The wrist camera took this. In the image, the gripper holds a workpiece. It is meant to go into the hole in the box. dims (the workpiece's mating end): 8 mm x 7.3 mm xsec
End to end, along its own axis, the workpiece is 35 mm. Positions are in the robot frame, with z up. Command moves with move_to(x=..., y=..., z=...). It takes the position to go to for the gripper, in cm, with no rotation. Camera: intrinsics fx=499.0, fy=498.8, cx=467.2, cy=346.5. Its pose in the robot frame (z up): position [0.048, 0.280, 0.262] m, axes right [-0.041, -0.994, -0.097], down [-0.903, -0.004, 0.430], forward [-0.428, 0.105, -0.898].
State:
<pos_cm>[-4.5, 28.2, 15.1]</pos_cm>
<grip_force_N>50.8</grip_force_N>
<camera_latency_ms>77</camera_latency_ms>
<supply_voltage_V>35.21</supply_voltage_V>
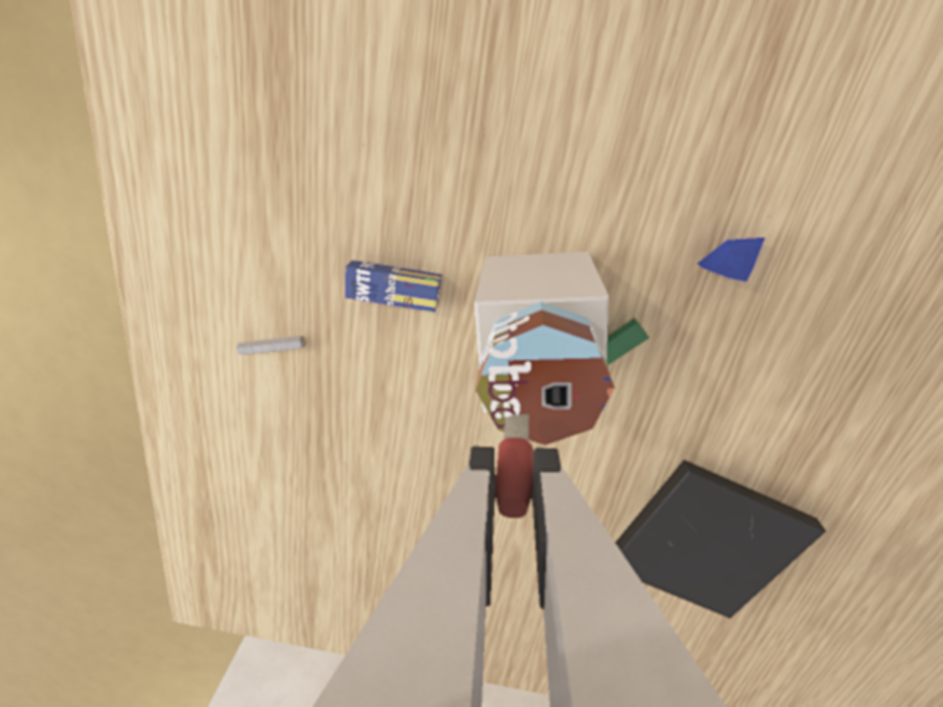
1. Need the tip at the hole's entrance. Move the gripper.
move_to(x=-4.2, y=26.9, z=13.9)
